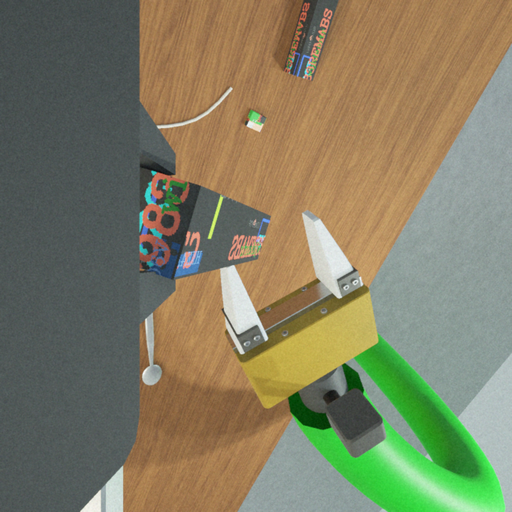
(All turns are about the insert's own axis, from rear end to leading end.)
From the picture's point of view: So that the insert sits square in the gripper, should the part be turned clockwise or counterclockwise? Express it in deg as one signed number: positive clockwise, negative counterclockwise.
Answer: -18
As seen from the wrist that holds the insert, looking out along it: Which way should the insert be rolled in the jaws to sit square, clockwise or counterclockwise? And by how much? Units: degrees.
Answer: Counterclockwise, 18°
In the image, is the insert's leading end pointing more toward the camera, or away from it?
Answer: Away
